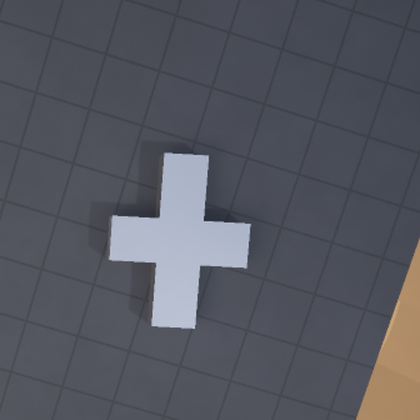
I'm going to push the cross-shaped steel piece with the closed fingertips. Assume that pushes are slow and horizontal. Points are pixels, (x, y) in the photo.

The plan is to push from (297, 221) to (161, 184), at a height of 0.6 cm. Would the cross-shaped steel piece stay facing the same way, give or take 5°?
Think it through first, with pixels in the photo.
In the photo, it goes mostly left.
The center of mass is at (177, 241).
The push's line passes above the center of mass.
Pushing left, above the center of mass, turns it counterclockwise.
Answer: No.
